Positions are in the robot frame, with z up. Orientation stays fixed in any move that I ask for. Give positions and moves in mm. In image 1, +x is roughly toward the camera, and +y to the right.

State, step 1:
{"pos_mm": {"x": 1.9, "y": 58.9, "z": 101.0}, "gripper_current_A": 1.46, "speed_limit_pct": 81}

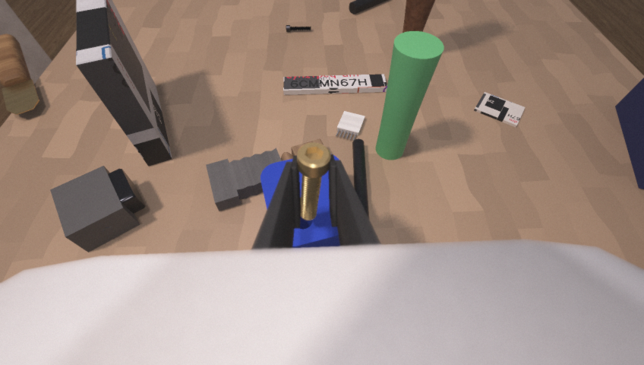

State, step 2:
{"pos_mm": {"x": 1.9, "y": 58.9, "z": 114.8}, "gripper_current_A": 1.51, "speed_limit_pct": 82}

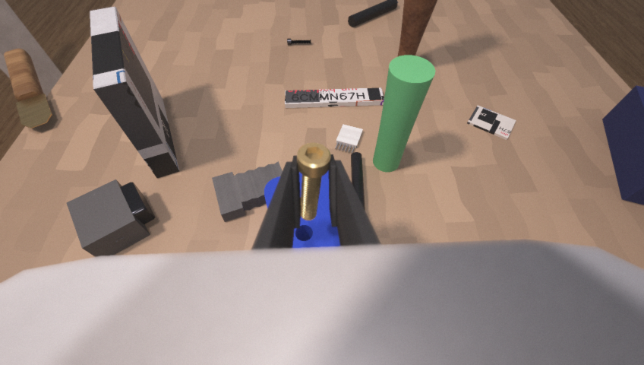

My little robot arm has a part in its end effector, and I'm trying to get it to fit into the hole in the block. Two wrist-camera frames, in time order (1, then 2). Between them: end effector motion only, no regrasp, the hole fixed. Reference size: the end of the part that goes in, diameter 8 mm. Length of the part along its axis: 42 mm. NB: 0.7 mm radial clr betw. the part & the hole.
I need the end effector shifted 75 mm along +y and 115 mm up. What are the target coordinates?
{"x": 1.9, "y": 133.9, "z": 229.8}
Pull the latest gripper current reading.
1.51 A
